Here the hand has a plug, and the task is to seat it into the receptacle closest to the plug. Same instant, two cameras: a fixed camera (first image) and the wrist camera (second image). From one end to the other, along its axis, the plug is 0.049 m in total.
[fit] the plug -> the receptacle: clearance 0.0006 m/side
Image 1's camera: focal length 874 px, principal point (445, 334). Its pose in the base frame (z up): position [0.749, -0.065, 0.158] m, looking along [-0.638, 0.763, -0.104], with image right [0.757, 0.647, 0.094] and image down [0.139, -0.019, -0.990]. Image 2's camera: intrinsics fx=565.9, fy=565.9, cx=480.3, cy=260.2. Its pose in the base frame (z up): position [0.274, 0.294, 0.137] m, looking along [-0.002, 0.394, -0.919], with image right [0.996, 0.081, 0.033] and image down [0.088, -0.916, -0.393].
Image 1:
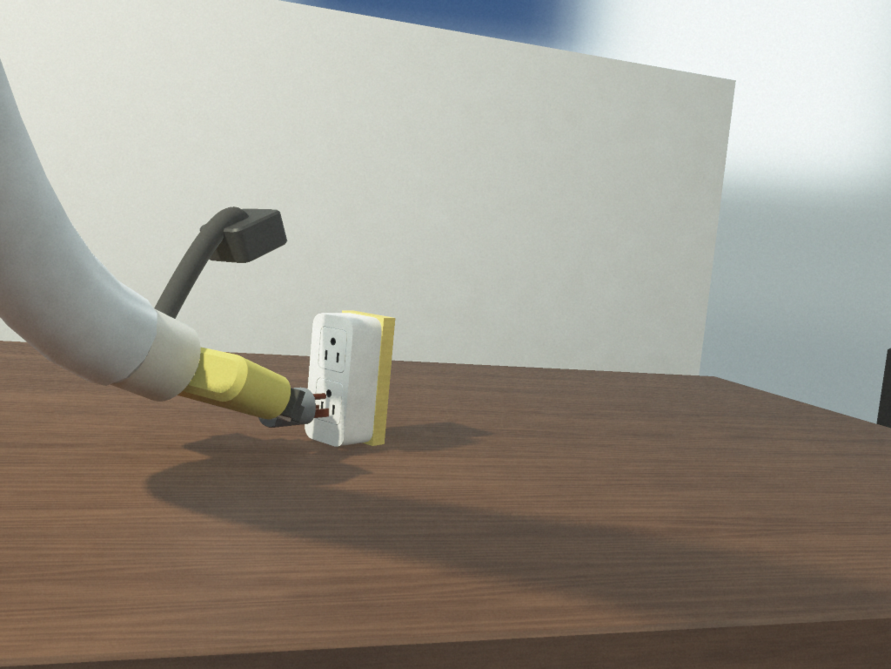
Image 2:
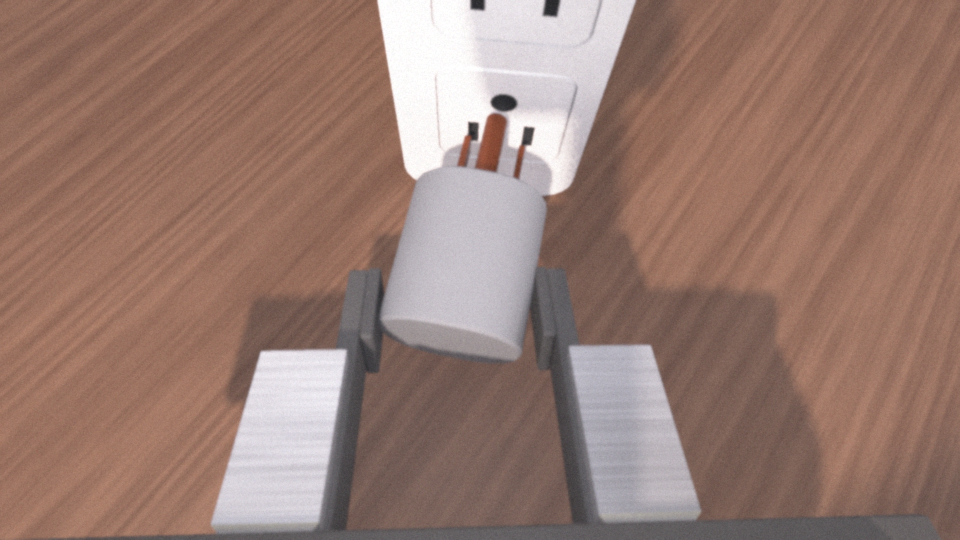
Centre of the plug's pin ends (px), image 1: (324, 403)
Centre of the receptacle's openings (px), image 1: (328, 401)
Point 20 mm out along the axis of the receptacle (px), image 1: (307, 403)
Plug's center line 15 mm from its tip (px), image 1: (307, 405)
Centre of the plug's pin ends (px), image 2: (495, 134)
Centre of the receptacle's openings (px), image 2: (502, 120)
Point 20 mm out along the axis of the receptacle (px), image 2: (495, 198)
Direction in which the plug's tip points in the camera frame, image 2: [0.19, -0.91, 0.38]
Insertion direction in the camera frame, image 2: [0.08, -0.92, 0.39]
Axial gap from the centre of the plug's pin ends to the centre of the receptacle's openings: 2.5 mm
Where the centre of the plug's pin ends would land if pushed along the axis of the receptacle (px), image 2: (496, 125)
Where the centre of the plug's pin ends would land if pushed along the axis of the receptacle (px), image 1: (327, 403)
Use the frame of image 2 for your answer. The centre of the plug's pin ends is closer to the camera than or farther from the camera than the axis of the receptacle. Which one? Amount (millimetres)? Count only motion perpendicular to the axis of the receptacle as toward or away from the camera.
Farther, 1.9 mm
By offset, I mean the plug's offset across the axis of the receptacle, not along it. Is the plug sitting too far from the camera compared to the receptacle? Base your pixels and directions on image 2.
Yes
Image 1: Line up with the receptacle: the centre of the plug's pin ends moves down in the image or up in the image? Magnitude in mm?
Up, 1.6 mm
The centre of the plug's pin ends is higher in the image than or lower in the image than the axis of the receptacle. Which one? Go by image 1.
Lower
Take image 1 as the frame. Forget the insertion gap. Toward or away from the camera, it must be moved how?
Toward the camera
